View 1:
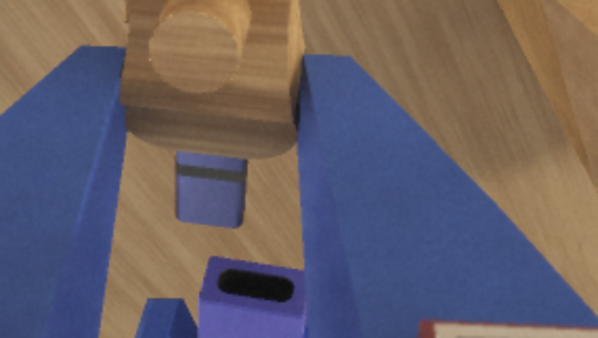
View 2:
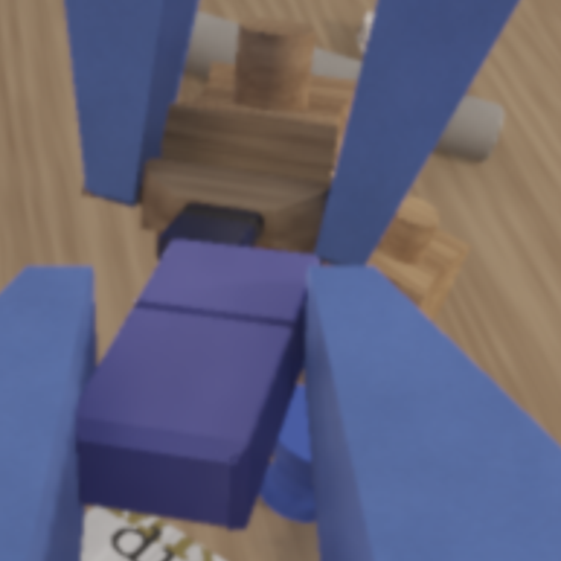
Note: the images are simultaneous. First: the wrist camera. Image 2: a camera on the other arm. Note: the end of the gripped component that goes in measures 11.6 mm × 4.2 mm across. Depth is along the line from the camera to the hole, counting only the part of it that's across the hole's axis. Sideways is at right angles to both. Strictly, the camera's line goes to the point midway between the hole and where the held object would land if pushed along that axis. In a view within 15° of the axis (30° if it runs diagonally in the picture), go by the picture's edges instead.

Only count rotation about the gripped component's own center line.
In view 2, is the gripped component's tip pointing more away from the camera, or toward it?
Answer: toward

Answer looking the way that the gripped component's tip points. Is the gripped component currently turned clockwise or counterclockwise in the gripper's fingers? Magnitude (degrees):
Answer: 8° clockwise
